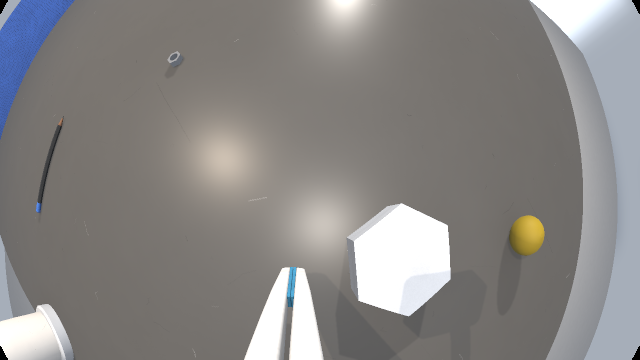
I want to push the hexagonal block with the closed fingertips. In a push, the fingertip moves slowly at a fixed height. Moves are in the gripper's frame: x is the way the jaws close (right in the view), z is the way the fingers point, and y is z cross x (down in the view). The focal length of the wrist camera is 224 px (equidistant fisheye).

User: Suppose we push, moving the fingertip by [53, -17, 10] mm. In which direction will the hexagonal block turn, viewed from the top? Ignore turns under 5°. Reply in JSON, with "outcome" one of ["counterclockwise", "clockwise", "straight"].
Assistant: {"outcome": "clockwise"}

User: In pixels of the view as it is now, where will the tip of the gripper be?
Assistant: [387, 236]

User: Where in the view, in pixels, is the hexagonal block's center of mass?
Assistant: [399, 259]
